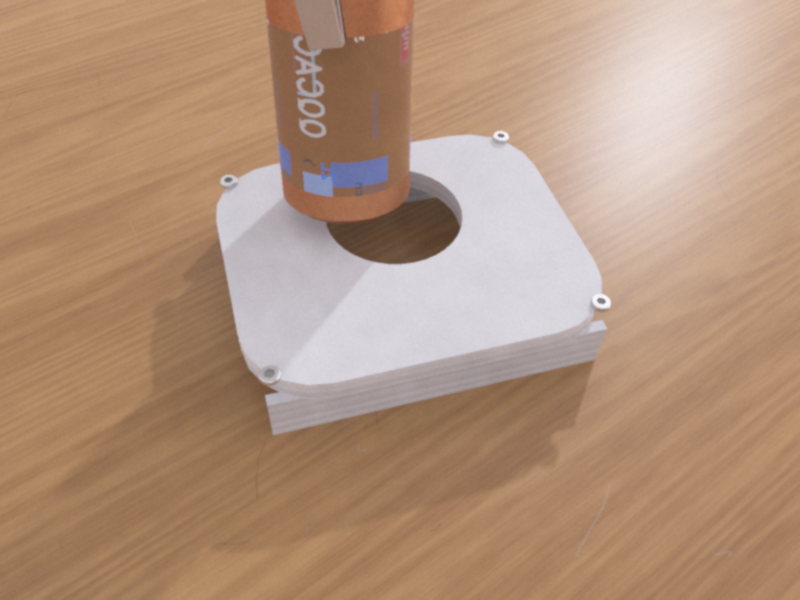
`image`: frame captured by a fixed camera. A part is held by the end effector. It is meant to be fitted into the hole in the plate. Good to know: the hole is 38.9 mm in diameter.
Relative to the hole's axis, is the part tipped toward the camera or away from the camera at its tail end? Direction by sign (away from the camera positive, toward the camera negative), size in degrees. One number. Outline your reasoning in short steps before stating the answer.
Bottom at (346, 194)
30 mm back along its center line: (343, 91)
If it were straight, that would be at (343, 103)
The difference has a component of 14.5 px away from the camera
At about 2.33 px/mm, that's 14.5 / 2.33 = 6.2 mm
Its tail end leans asin(6.2 / 30) = 12° that way, so its bottom points toward the camera
Answer: +12
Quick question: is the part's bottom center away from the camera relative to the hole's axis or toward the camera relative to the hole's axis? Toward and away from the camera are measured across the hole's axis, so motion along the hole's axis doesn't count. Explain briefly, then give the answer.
Bottom at (346, 194), hole at (393, 214)
Gap along the axis ≈ 4.2 mm
Pushed straight in, it lands at (346, 205)
Its miss has a component of 8.7 px away from the camera
Scale that way ≈ 2.42 px/mm
Offset = 8.7 / 2.42 = 3.6 mm
Answer: away
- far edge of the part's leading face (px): (347, 168)
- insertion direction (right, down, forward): [-0.03, 0.64, 0.76]
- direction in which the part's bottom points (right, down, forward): [-0.02, 0.79, 0.61]
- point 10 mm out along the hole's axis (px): (394, 187)
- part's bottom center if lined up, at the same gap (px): (394, 202)
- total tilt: 12°
